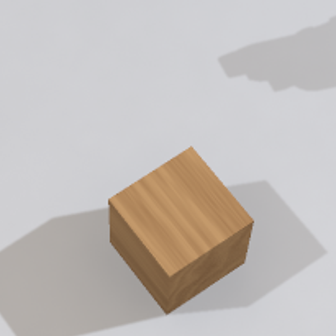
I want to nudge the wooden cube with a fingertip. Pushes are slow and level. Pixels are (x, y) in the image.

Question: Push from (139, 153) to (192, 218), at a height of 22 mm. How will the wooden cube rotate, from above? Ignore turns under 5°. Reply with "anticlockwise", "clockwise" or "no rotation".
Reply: clockwise
